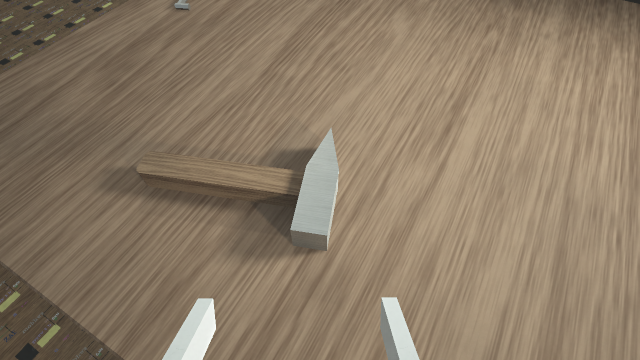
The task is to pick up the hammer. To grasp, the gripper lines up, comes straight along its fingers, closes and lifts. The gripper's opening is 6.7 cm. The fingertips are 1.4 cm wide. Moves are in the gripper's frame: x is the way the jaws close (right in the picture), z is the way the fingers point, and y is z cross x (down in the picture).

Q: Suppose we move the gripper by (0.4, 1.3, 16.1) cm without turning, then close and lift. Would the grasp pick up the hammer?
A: Yes

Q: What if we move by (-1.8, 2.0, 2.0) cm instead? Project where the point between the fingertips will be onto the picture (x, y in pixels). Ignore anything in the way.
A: (263, 322)

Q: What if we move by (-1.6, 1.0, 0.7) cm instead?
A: (262, 319)

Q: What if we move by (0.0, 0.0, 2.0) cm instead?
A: (300, 284)

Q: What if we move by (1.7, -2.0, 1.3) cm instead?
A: (337, 250)
